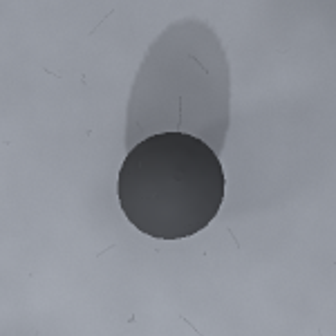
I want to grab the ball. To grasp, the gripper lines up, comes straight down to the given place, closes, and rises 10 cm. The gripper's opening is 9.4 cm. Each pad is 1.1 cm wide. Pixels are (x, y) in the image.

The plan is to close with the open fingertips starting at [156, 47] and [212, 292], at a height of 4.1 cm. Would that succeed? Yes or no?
No
